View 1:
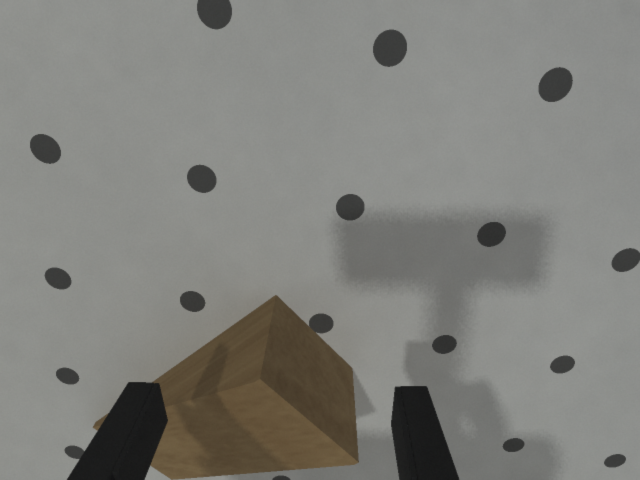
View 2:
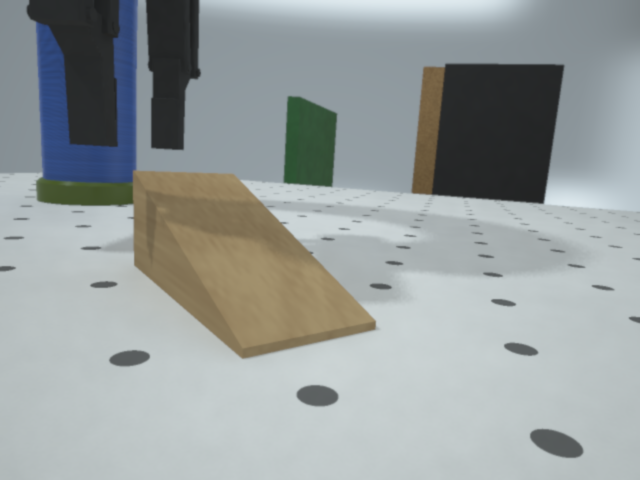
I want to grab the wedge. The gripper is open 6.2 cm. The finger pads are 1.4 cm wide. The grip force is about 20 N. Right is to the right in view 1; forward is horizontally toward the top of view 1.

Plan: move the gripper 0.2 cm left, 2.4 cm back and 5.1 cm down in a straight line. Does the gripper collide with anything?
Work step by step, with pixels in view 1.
Path of the gripper's tip: [277, 403] to [289, 345]
Height above the table: 5.3 cm to 0.3 cm
After 3.7 cm, a finger hits the wedge at [192, 399].
Answer: Yes.
